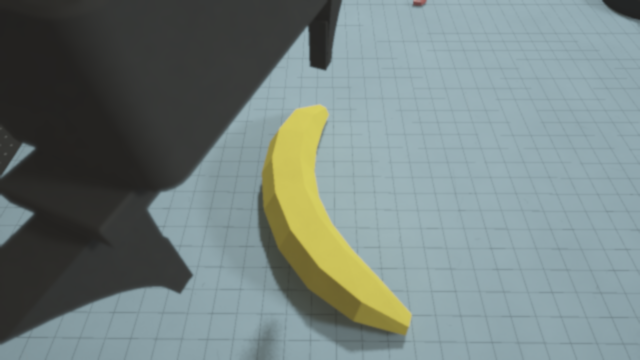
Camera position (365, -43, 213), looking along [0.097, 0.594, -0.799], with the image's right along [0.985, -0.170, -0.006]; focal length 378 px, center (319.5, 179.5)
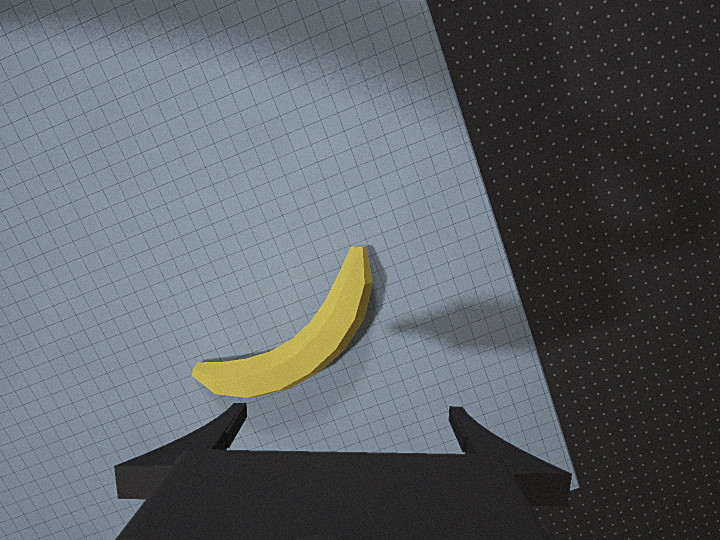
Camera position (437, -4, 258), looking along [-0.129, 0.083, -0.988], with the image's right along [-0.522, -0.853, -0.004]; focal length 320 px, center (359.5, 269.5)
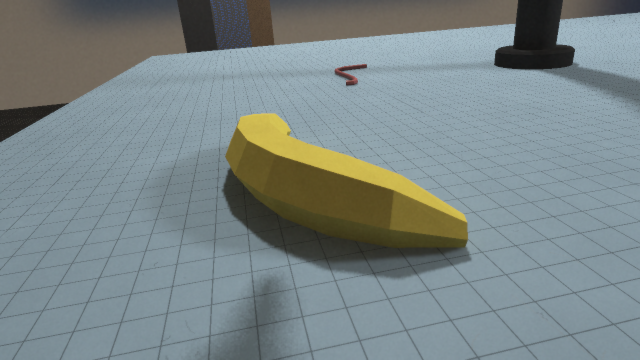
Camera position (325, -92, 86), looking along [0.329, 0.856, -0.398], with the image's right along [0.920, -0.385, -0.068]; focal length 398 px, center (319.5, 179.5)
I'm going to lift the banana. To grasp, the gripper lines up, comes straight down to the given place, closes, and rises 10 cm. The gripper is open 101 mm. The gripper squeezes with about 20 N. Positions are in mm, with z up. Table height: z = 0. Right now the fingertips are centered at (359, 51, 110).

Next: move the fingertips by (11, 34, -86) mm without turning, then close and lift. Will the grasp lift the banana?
No.

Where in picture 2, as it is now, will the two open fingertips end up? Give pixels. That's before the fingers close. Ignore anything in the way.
(242, 354) and (373, 356)

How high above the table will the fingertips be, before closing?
24 mm

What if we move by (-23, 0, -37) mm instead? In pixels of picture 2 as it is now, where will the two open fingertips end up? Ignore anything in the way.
(289, 404) and (450, 406)

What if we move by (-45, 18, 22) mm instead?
(253, 535) and (474, 538)
